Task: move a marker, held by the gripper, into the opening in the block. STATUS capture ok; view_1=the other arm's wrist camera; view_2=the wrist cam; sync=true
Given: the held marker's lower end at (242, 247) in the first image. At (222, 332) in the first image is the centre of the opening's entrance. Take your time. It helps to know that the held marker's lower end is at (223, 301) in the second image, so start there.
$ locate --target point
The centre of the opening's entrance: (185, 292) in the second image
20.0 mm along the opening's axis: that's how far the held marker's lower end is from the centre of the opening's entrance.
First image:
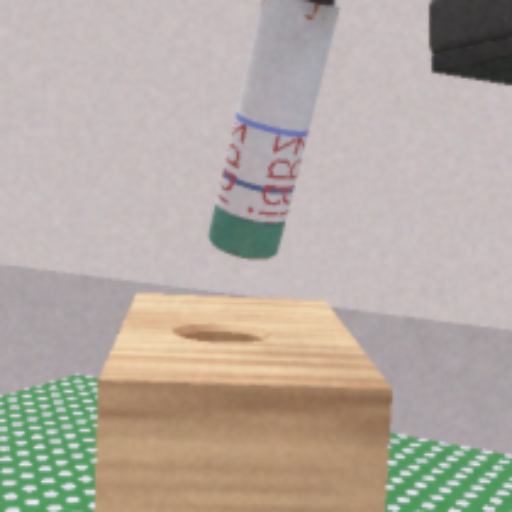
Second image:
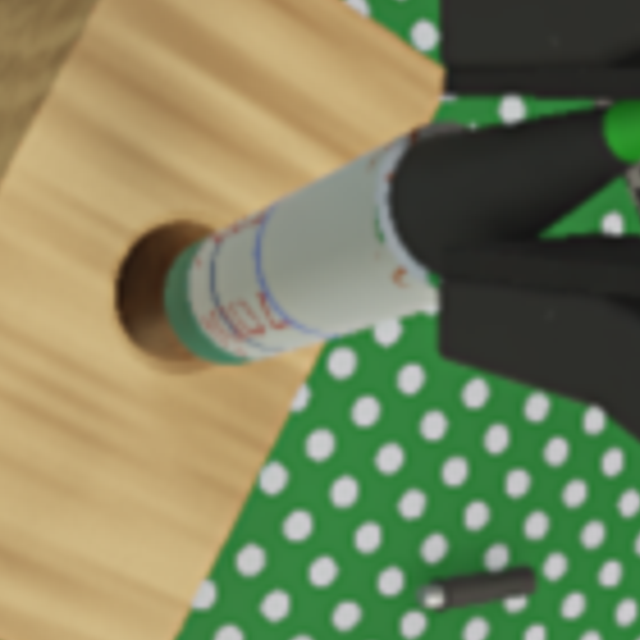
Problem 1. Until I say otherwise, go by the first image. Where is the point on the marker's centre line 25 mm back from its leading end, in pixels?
(267, 144)
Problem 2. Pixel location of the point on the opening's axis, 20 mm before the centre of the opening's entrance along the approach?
(225, 247)
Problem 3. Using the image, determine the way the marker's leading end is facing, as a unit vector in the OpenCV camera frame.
[-0.23, 0.92, 0.31]
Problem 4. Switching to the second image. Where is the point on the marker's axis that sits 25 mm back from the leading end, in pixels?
(307, 267)
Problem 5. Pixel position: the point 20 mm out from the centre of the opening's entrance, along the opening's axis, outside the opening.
(248, 310)
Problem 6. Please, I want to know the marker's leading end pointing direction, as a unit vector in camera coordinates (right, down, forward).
[-0.36, 0.28, 0.89]
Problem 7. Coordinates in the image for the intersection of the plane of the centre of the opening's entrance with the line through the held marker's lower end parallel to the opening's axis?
(161, 284)
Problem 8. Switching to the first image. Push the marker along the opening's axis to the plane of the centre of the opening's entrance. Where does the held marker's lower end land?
(238, 332)
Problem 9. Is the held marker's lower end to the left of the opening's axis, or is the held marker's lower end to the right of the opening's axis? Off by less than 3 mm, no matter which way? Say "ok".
Right
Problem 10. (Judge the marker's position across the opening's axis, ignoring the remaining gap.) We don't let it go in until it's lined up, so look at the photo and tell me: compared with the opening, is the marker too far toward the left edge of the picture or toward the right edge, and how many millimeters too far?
Toward the right edge, 4 mm
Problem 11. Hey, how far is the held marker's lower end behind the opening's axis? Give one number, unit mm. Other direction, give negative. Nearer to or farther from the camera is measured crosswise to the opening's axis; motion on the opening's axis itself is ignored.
+1
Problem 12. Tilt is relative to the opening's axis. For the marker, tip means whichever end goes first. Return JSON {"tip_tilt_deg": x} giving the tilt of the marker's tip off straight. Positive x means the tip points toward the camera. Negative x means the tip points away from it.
{"tip_tilt_deg": -12}
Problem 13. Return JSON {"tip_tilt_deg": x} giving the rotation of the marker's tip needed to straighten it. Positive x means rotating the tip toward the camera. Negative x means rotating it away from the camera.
{"tip_tilt_deg": 12}
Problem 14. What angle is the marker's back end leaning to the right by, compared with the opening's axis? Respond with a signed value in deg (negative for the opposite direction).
+10
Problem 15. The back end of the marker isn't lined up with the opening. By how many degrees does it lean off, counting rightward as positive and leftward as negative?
+10°
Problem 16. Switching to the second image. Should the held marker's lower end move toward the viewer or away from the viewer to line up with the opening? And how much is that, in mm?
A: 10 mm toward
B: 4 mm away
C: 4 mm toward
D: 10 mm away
B
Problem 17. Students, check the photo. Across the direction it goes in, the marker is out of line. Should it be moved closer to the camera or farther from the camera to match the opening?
Farther
